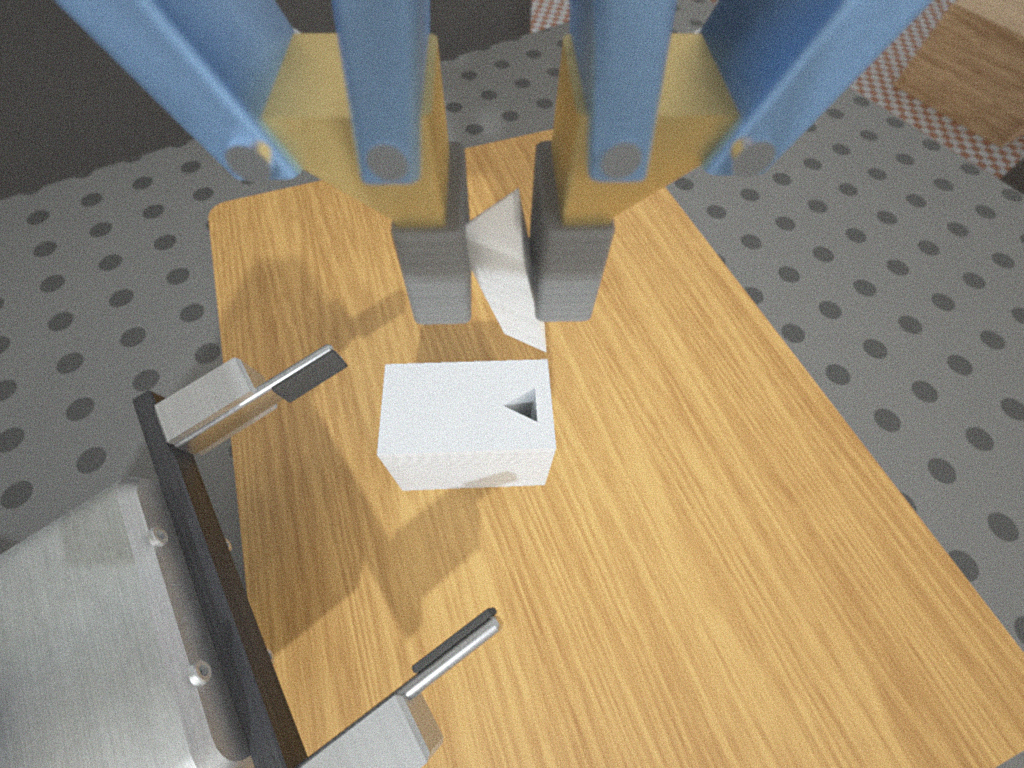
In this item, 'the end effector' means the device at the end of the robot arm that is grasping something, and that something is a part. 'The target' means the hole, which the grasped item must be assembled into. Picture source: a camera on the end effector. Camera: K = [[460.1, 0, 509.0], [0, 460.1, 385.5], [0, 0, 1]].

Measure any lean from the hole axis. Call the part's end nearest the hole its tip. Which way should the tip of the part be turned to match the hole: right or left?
Left

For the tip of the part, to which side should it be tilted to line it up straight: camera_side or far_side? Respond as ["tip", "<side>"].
["tip", "camera_side"]

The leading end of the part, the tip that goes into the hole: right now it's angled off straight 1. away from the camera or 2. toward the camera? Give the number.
1

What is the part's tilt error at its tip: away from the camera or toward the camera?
The tip is off by 18° away from the camera.

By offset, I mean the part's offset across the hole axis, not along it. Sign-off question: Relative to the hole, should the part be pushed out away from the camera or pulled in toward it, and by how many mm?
In toward the camera, 4.0 mm

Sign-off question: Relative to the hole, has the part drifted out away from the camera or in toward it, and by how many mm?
Out away from the camera, 4.0 mm
